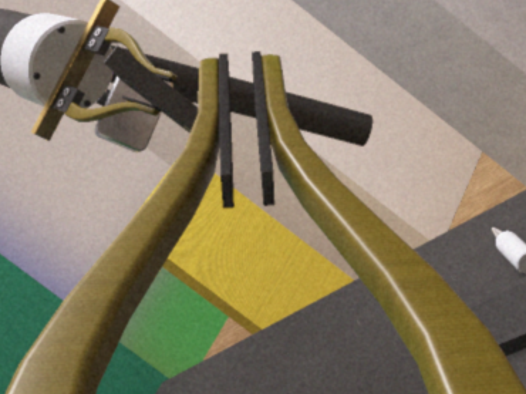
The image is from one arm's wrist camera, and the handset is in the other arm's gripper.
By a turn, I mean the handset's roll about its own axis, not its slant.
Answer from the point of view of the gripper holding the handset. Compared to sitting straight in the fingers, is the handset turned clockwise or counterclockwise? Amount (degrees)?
counterclockwise, 12°
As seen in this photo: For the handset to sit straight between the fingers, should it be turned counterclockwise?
yes
